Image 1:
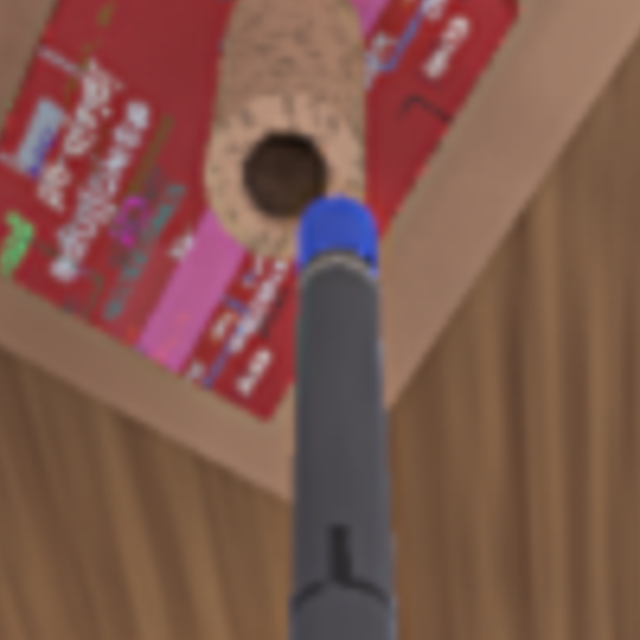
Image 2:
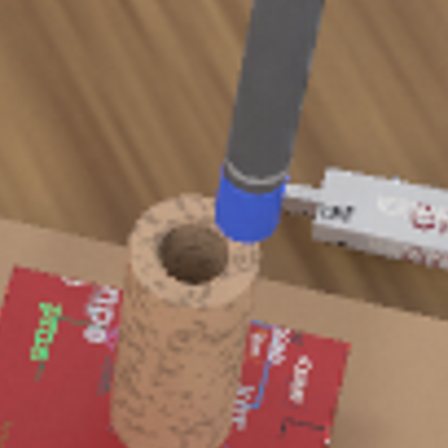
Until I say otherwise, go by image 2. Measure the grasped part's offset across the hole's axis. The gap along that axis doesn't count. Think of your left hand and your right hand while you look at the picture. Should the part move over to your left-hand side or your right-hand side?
It should move over to the left-hand side.
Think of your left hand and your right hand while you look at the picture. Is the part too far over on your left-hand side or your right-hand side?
It's too far over on the right-hand side.
